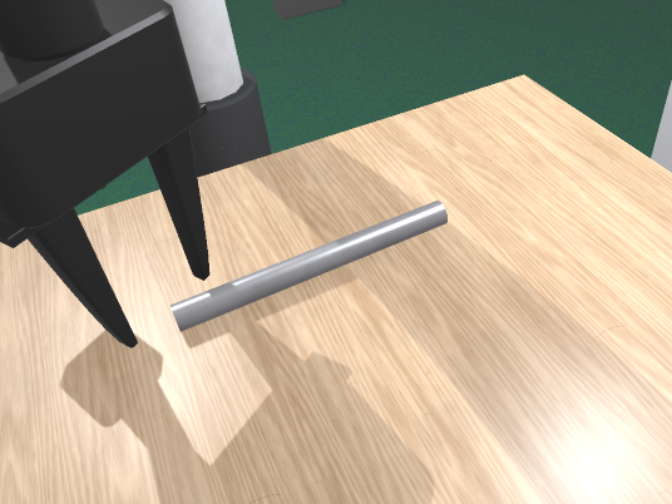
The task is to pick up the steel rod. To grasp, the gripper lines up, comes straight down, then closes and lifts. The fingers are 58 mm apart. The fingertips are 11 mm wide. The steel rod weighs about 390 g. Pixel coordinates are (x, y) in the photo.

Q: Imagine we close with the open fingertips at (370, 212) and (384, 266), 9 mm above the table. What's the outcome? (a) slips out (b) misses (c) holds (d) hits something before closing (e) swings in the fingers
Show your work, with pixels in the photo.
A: Way in: clear.
The fingers overlap it by 9 mm from their tips.
Width at the pads: 21 mm
Once gripped, the pads press on it about 20° from head-on.
Weight: about 390 g
Center of mass: (317, 261), 45 mm horizontally from the middle of where it's gripped
That's more twist than the pads can resist.
Answer: e
